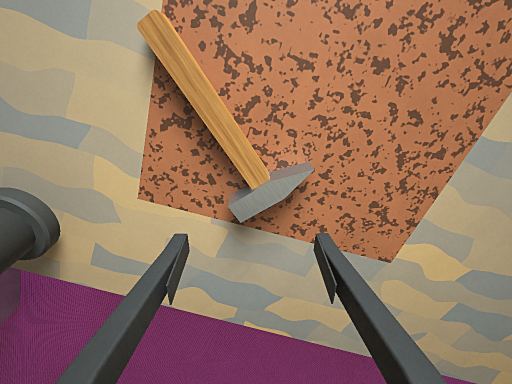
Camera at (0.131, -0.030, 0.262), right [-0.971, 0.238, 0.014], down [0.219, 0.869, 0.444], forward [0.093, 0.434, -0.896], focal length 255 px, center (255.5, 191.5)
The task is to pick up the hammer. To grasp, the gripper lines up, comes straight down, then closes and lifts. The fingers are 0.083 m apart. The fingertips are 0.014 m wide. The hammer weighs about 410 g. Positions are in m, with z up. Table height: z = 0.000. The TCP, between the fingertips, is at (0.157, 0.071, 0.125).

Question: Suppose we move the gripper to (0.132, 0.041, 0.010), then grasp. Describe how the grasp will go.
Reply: A finger hits the hammer on the way in.

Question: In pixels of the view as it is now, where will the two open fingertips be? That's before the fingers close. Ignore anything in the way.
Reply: (226, 142) and (309, 142)

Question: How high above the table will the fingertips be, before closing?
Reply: 0.010 m

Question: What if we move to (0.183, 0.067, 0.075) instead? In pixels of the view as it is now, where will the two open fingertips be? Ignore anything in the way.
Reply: (170, 207) and (269, 207)

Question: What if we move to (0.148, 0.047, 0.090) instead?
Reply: (199, 185) and (311, 185)

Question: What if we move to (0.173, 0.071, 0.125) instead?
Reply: (165, 247) and (290, 246)

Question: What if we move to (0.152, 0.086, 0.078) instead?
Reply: (212, 220) and (309, 220)

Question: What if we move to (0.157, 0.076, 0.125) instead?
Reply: (191, 248) and (315, 248)

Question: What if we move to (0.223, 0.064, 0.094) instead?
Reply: (113, 227) and (220, 227)

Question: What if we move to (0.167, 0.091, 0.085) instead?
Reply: (196, 233) and (295, 233)

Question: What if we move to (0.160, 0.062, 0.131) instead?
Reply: (175, 237) and (308, 236)
